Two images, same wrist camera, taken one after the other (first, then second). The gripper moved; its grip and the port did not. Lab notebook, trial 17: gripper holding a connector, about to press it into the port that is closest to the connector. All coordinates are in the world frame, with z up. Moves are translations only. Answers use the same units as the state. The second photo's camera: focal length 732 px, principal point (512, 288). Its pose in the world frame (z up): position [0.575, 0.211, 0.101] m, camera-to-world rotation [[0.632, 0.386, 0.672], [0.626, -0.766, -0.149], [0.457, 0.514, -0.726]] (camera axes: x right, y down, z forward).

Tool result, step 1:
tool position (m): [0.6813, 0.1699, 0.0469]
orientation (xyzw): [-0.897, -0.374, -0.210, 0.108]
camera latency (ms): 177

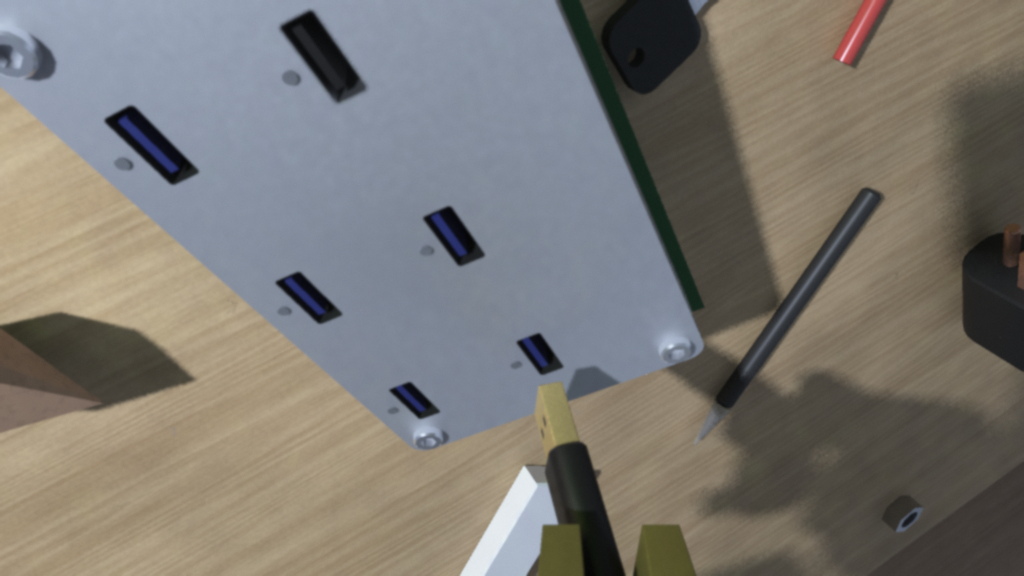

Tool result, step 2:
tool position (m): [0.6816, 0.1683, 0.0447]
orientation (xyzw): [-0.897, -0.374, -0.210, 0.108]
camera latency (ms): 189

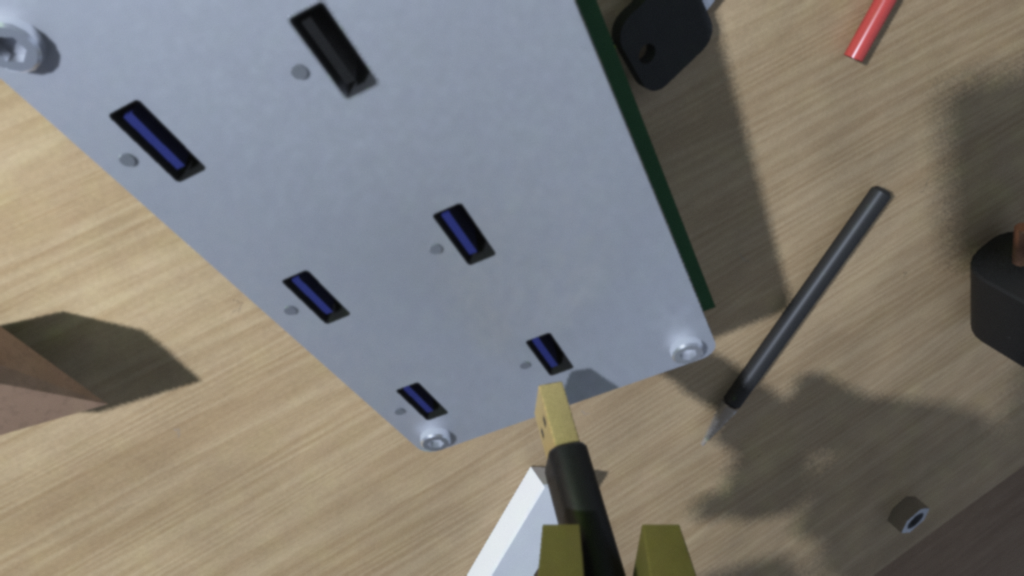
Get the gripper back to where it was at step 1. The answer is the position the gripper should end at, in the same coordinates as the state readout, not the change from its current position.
[0.6813, 0.1699, 0.0469]
